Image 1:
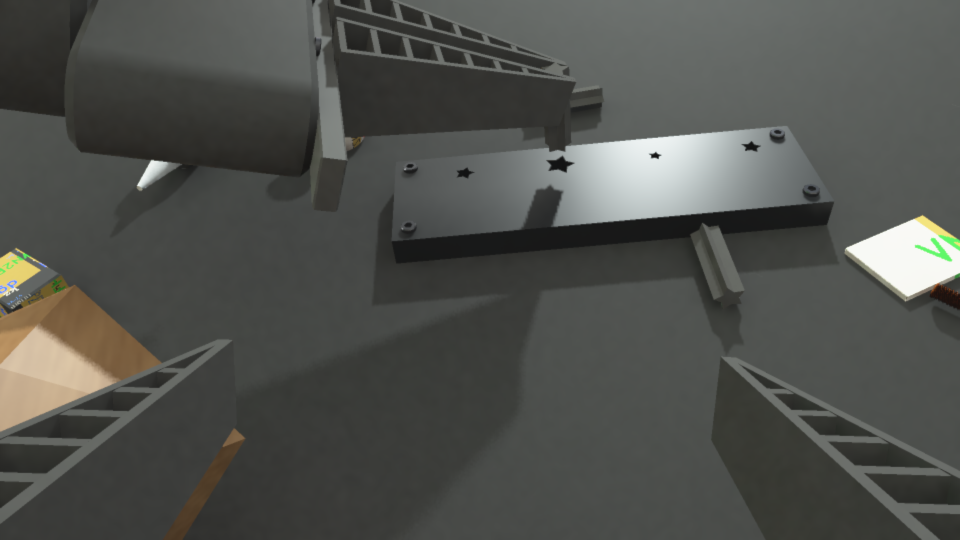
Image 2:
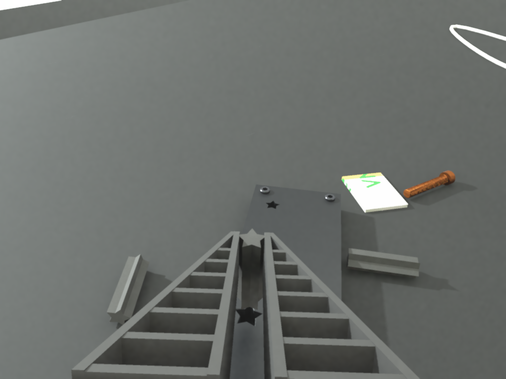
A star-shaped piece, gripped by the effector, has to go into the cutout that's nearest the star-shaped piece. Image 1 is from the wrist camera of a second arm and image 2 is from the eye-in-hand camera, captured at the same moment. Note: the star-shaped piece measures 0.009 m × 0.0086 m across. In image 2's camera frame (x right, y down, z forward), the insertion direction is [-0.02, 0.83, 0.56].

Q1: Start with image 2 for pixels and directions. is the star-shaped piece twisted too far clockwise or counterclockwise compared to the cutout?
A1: counterclockwise
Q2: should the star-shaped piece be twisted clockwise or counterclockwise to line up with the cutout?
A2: clockwise
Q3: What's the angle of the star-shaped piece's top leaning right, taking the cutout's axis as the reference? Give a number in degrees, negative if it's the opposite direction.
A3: 0
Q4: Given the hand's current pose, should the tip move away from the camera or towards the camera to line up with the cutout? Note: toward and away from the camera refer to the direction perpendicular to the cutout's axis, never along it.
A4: away
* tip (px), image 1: (557, 145)
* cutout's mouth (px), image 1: (559, 164)
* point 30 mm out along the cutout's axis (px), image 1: (559, 88)
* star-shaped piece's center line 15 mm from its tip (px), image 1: (556, 107)
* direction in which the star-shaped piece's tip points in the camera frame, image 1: [0.11, 0.71, 0.69]
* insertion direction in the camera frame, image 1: [0.08, 0.72, 0.69]
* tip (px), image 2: (249, 300)
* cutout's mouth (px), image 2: (248, 314)
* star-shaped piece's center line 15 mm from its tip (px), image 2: (250, 270)
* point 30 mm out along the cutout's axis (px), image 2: (249, 253)
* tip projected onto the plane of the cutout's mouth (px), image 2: (249, 316)
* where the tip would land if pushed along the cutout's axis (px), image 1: (558, 165)
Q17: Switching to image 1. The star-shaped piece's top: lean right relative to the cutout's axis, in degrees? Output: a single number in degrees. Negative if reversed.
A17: -2
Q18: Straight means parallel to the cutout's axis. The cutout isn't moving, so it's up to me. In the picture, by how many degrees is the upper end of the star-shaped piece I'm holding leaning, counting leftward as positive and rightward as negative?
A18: 2°
